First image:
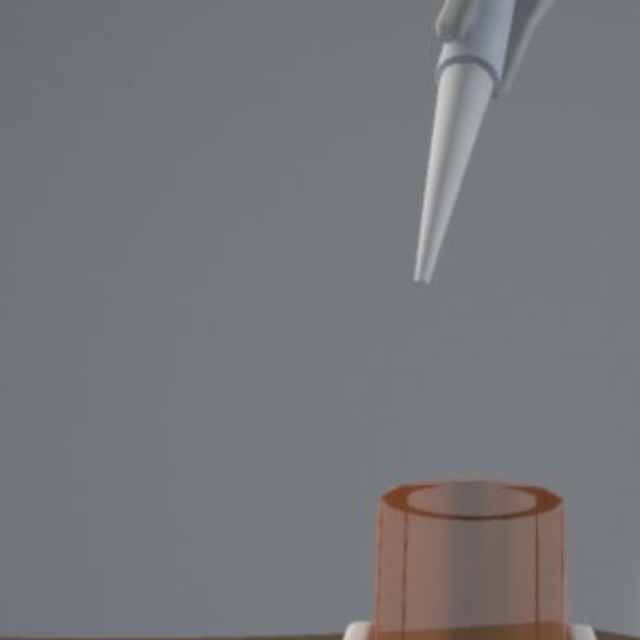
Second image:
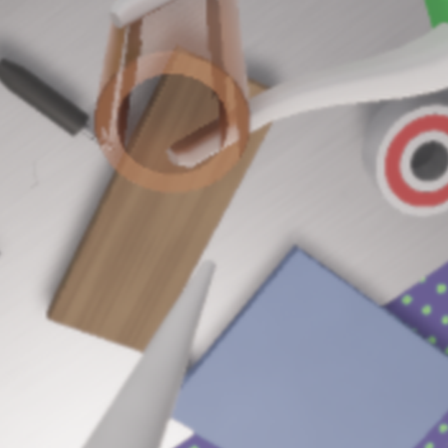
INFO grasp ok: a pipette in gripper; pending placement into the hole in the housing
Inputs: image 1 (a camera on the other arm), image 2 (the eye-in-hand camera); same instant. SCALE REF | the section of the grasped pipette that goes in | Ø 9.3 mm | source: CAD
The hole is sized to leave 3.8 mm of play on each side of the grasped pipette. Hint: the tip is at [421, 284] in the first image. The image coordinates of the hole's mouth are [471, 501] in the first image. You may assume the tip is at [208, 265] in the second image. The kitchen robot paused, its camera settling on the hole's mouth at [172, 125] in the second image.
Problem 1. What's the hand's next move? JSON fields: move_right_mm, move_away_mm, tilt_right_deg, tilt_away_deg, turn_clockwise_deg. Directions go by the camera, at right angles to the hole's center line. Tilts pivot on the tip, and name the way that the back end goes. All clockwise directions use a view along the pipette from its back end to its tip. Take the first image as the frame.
{"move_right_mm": 7.6, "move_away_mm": 2.6, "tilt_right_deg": -6, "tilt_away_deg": -12, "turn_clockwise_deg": 0}
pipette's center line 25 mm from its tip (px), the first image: [446, 167]
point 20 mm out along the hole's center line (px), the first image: [474, 357]
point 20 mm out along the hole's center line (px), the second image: [169, 188]
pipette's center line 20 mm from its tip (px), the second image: [168, 352]
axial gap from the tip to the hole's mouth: 29.6 mm
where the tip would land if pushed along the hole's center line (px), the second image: [207, 161]
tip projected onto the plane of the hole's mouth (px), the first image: [411, 495]
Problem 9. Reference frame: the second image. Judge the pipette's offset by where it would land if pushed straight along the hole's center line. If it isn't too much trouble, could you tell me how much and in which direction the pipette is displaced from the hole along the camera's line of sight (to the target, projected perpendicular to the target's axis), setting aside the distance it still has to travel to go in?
6.1 mm away from the camera
